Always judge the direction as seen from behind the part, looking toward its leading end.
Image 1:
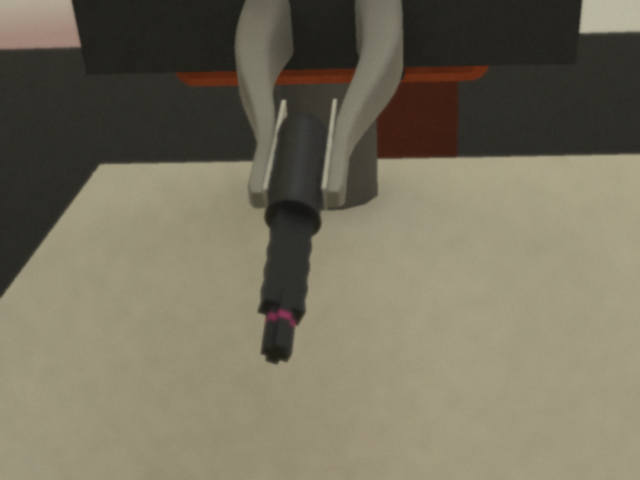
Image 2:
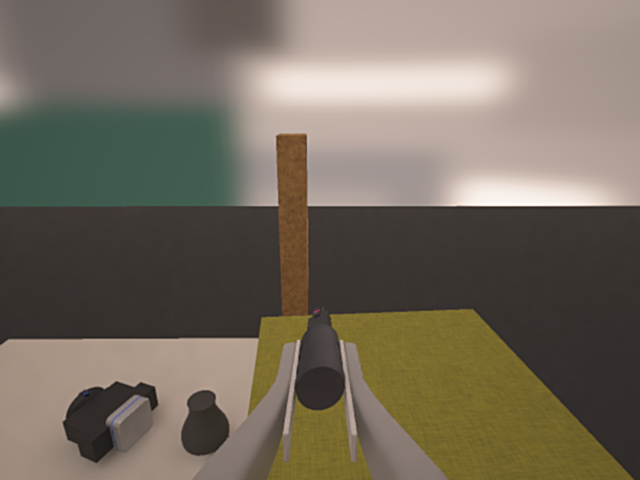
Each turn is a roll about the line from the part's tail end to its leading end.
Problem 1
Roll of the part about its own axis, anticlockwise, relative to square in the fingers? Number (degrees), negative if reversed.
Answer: +26
